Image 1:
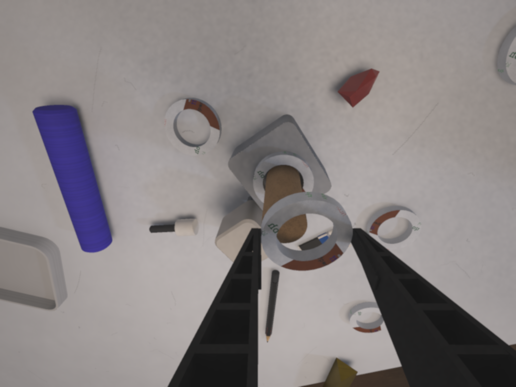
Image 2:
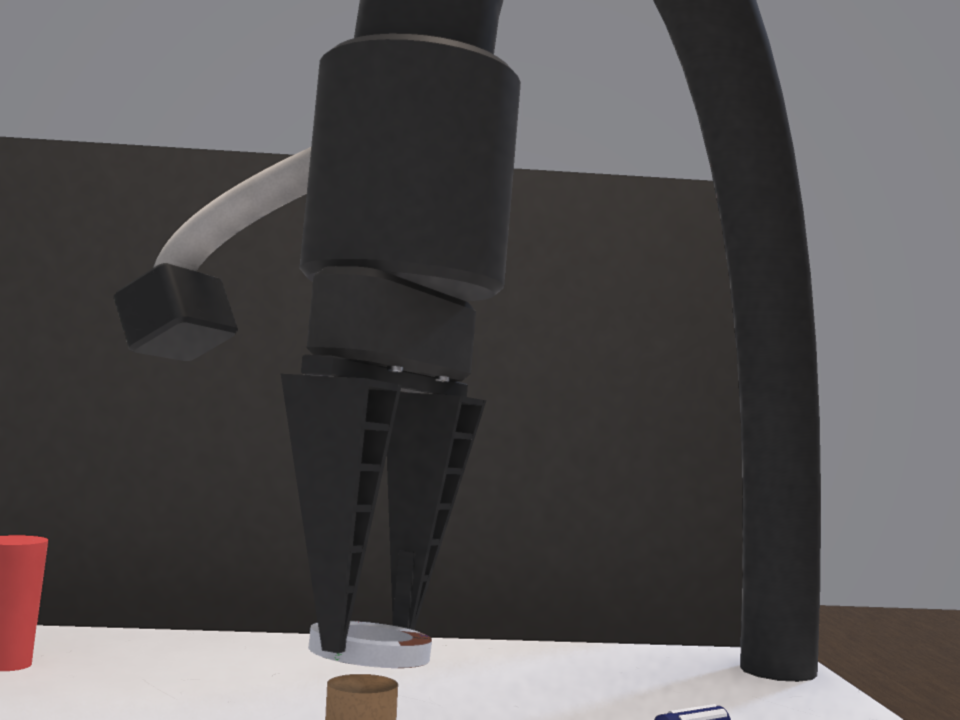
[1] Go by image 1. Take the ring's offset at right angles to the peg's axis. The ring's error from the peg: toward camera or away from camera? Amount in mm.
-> Toward camera, 2.2 mm.
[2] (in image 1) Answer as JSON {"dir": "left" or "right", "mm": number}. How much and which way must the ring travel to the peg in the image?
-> {"dir": "left", "mm": 9.3}
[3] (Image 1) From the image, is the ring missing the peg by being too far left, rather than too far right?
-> No
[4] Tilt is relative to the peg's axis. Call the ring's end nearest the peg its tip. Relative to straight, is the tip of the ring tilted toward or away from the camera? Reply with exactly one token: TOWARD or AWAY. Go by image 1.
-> TOWARD
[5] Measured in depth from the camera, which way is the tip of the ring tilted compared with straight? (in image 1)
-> Toward the camera
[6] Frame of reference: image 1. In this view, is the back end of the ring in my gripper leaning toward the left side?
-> No
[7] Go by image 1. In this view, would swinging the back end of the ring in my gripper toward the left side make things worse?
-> No
